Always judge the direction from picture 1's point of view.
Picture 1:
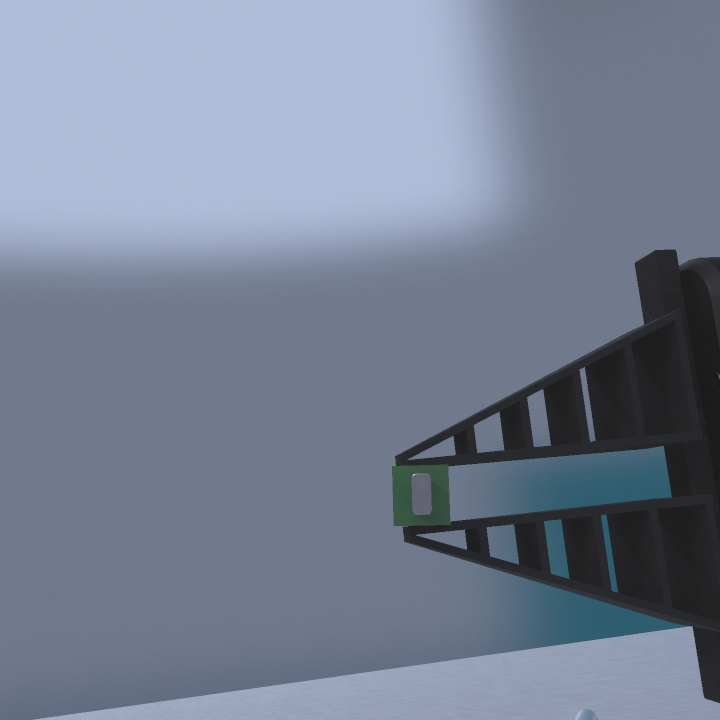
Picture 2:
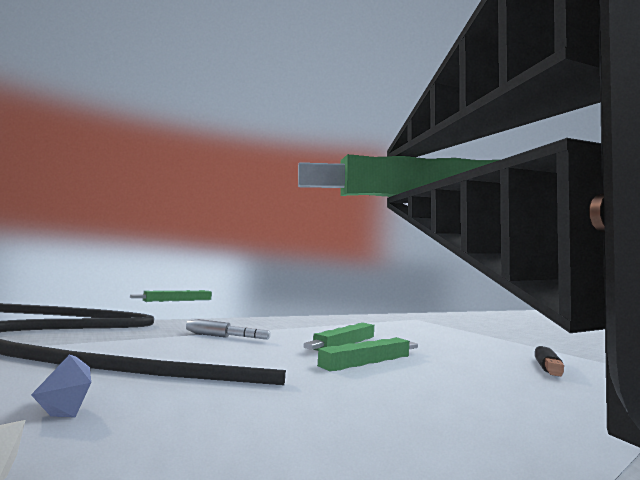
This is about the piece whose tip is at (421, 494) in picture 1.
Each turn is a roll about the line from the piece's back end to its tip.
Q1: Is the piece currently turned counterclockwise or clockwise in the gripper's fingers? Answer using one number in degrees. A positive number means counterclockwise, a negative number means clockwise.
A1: -5
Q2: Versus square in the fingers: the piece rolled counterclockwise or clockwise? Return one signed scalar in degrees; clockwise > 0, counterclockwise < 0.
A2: 5
